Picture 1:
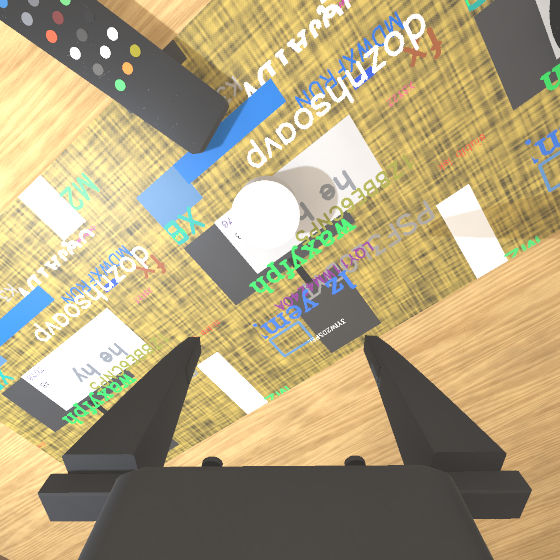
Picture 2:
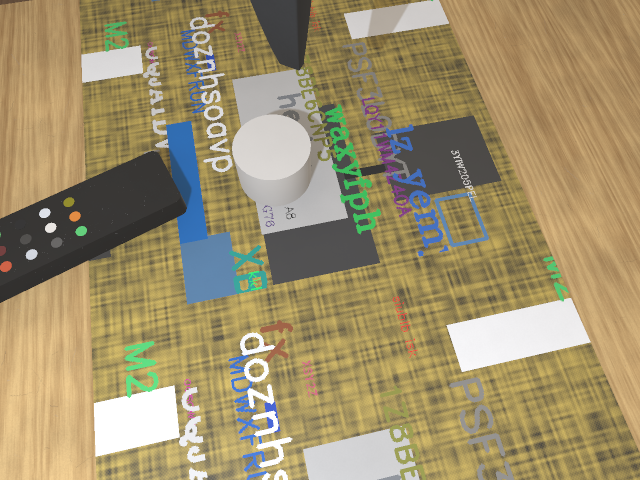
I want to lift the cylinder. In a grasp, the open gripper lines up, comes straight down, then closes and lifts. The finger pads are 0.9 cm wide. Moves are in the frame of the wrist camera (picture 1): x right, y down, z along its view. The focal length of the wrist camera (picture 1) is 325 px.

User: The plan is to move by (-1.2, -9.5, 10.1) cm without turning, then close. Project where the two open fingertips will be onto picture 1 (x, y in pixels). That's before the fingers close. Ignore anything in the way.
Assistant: (216, 194) and (313, 193)

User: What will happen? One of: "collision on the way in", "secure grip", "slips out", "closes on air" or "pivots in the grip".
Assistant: secure grip

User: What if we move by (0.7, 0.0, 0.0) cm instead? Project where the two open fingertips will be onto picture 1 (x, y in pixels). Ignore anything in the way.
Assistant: (217, 344) and (380, 342)

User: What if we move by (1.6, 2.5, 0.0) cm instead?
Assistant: (236, 399) and (399, 397)
